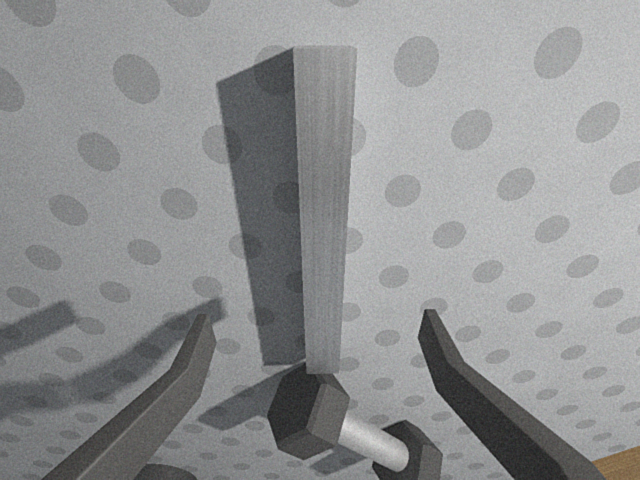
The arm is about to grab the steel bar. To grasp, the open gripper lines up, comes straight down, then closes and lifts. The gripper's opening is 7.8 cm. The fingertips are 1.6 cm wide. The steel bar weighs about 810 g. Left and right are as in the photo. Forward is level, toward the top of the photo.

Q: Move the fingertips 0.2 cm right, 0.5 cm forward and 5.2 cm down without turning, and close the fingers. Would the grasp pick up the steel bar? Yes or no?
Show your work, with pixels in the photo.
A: Open fingertips: (241, 240) and (395, 237)
Their height above the table: 1.9 cm
Way in: clear.
The fingers overlap it by 0.5 cm from their tips.
Width at the pads: 2.2 cm
Once gripped, the pads press on it head-on.
Weight: about 810 g
Center of mass: (322, 250), 1.2 cm horizontally from the middle of where it's gripped
The pads can hold that.
Answer: Yes
